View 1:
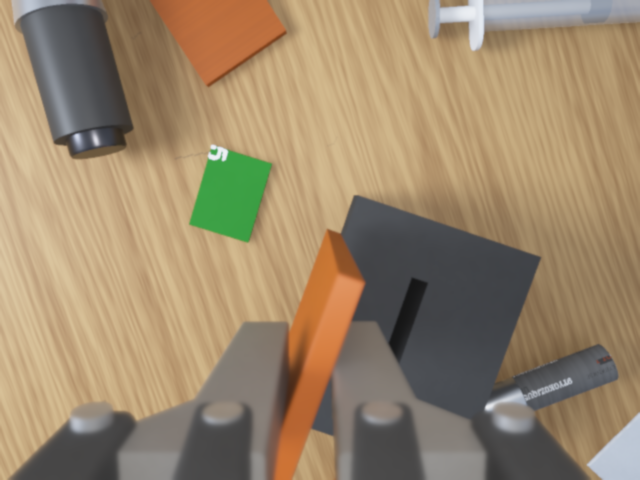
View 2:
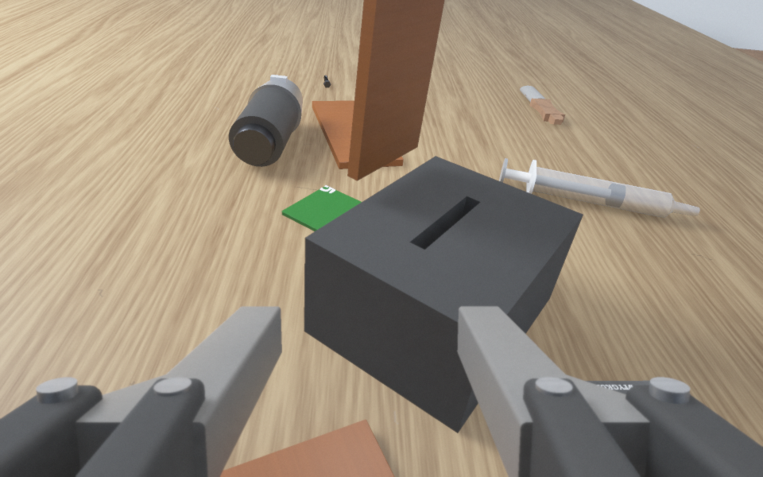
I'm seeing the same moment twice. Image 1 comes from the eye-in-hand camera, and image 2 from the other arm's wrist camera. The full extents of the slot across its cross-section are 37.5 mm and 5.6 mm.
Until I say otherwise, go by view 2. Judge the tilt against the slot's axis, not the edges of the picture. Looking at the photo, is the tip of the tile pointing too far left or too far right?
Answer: It's pointing too far left.

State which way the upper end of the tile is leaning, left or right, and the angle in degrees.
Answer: Right, 2 degrees

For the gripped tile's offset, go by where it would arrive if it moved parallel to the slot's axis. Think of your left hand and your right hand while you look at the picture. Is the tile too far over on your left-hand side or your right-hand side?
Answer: It's too far over on the left-hand side.

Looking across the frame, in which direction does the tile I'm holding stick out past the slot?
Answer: To the left.

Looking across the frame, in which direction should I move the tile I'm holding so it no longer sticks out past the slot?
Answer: To the right.

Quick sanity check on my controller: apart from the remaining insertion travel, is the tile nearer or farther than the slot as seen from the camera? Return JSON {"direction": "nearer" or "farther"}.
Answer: {"direction": "farther"}

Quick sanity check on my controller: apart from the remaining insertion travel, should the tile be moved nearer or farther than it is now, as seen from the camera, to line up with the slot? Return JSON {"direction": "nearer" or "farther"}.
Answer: {"direction": "nearer"}

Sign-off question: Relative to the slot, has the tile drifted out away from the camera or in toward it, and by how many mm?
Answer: Out away from the camera, 21.2 mm

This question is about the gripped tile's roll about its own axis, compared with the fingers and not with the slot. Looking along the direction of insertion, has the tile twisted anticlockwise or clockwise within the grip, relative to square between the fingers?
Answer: clockwise

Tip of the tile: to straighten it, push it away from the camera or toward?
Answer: Toward

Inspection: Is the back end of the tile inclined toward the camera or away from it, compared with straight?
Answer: The back end is inclined 2° toward the camera.

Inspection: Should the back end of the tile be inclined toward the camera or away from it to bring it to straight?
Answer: The back end should be inclined 2° away from the camera.
